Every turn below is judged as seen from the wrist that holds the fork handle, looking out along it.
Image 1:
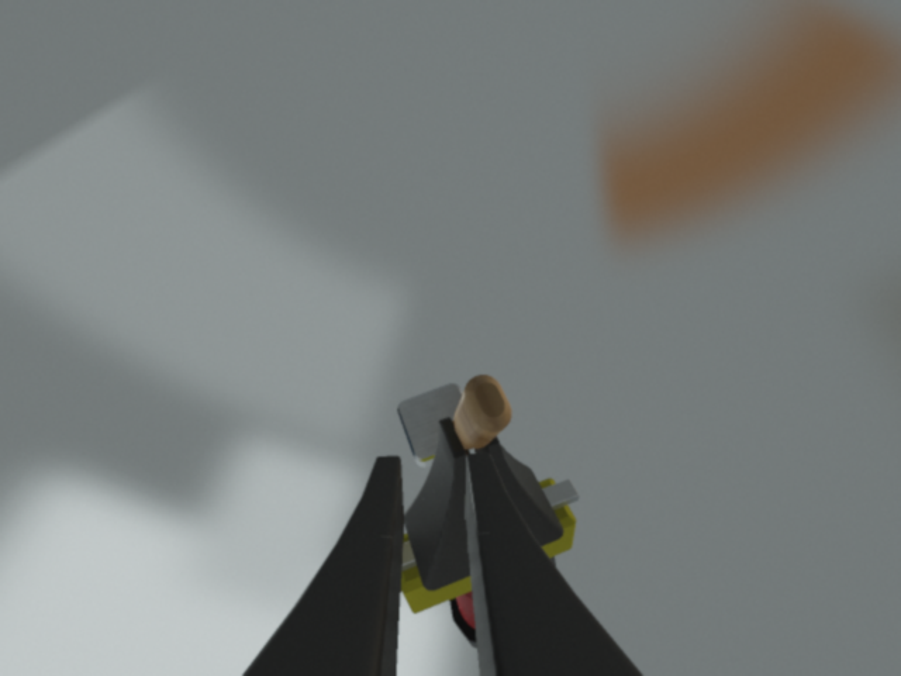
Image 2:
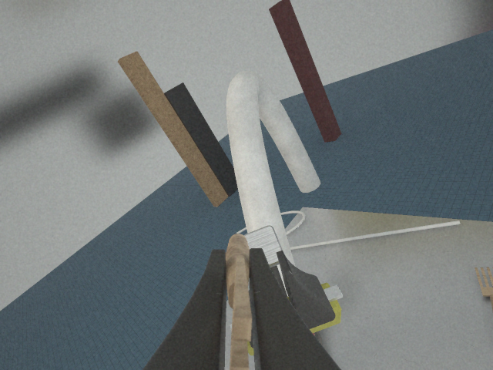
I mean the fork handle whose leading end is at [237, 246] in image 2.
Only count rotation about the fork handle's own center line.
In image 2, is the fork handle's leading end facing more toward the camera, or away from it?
away
